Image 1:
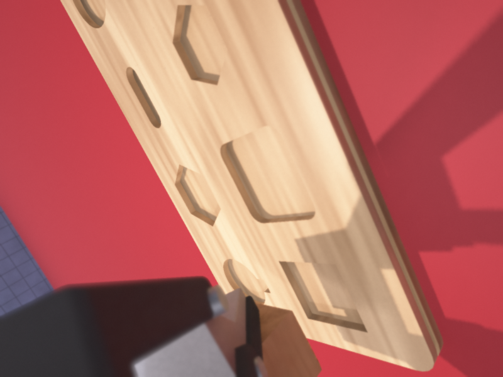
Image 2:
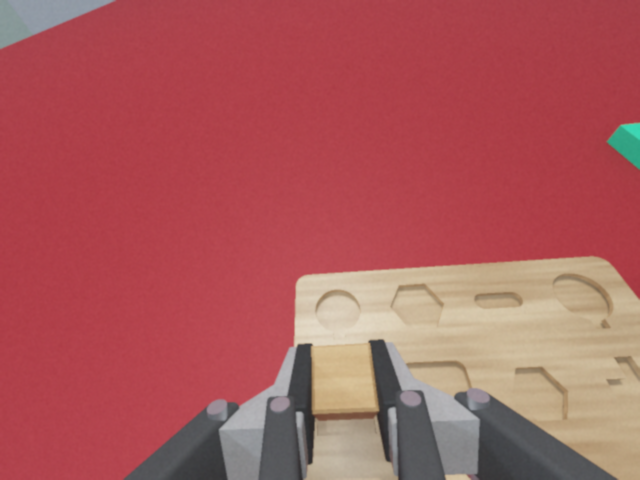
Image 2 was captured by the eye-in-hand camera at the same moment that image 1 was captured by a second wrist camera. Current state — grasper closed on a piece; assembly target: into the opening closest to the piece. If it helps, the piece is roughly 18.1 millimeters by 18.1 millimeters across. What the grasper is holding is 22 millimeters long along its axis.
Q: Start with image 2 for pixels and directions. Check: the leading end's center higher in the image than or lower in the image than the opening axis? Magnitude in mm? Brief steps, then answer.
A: Leading end at (343, 389), opening at (344, 400)
Gap along the axis ≈ 15.4 mm
Pushed straight in, it lands at (344, 396)
Its miss has a component of 4.1 px toward the top of the picture
Scale that way ≈ 2.9 px/mm
Offset = 4.1 / 2.9 = 1.4 mm
Answer: 1.4 mm higher
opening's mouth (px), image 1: (320, 294)
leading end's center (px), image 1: (283, 331)
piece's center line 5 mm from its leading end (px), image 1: (271, 344)
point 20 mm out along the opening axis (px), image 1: (276, 345)
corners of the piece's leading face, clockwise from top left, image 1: (251, 301), (292, 310), (319, 363), (276, 348)
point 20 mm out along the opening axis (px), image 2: (343, 392)
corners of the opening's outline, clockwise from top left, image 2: (315, 372), (368, 369), (376, 433), (316, 436)
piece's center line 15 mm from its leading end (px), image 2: (343, 380)
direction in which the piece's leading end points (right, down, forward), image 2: [0.08, 0.61, 0.79]
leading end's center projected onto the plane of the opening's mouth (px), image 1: (316, 293)
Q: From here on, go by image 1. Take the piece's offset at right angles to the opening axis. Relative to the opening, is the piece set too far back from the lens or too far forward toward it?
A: Too far back from the lens, 1.0 mm.
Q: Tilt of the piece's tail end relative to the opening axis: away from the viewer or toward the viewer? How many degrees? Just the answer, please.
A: 0 deg
